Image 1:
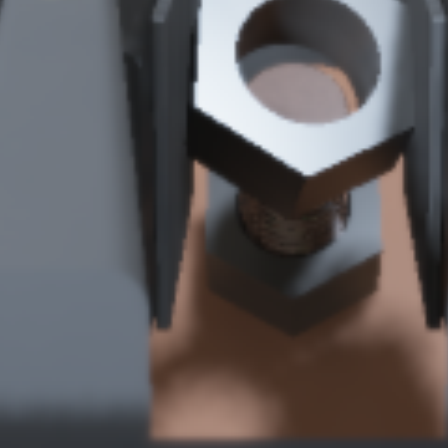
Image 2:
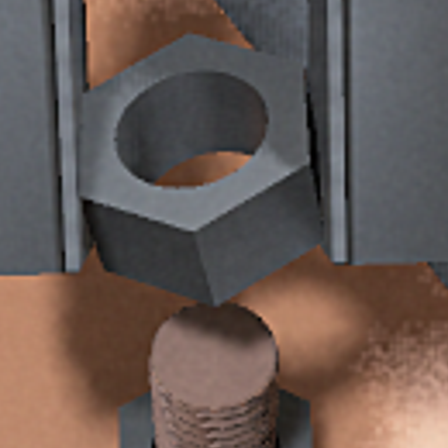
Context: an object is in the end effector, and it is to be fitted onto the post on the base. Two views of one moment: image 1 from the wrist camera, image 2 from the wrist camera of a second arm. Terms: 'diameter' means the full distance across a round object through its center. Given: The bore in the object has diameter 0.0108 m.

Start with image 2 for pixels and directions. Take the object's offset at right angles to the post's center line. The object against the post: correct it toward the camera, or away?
toward the camera
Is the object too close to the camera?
No.
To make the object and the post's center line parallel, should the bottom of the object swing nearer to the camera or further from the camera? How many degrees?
Further, 6°
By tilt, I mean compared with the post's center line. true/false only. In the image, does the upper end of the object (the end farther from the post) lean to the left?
true
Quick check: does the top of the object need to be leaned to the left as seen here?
No.
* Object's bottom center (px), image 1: (289, 107)
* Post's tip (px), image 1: (292, 109)
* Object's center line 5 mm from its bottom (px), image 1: (300, 77)
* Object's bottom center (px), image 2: (213, 208)
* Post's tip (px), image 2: (214, 352)
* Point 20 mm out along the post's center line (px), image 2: (211, 197)
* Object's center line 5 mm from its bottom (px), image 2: (200, 162)
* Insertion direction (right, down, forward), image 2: [0.01, 0.47, 0.88]
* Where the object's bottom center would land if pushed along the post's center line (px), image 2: (214, 285)
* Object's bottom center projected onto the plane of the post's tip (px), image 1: (289, 173)
